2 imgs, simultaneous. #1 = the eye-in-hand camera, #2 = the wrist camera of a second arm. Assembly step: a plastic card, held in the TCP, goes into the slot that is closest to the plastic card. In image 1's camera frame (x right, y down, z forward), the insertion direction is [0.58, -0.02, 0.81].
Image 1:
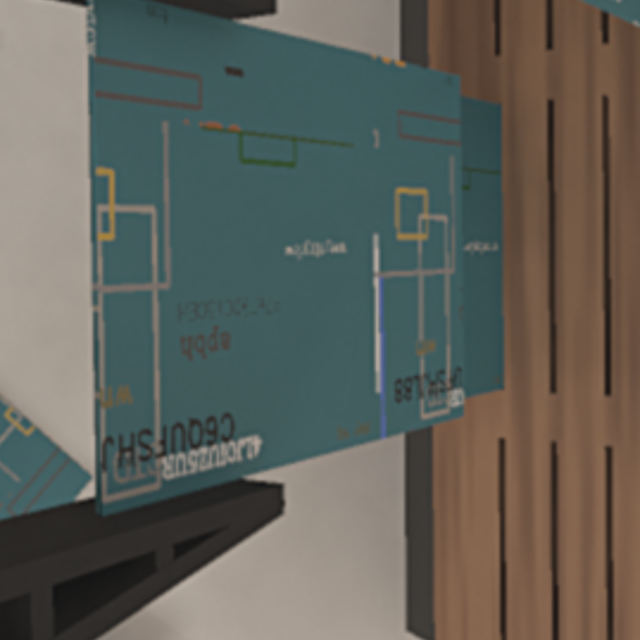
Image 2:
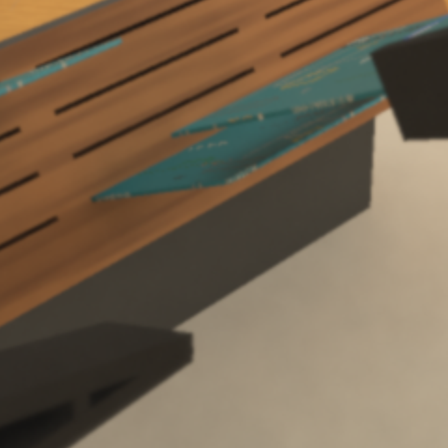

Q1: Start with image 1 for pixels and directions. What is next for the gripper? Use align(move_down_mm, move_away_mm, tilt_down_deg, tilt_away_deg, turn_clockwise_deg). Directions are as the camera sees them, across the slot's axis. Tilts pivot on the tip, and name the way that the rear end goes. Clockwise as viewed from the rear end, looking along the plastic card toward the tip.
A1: align(0.0, 0.2, 0, 0, 0)
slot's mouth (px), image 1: (551, 246)
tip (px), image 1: (460, 246)
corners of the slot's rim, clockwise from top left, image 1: (547, 104), (554, 103), (556, 388), (549, 387)
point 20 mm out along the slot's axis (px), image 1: (508, 246)
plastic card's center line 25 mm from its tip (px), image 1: (383, 247)
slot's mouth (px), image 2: (168, 110)
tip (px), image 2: (272, 84)
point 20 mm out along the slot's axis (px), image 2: (218, 98)
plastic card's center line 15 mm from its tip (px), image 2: (321, 72)
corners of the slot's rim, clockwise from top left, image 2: (75, 152), (250, 67), (252, 73), (77, 158)
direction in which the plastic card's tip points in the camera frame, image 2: [-0.52, 0.13, 0.84]
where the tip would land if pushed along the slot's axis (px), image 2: (168, 109)
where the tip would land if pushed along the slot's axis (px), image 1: (552, 246)
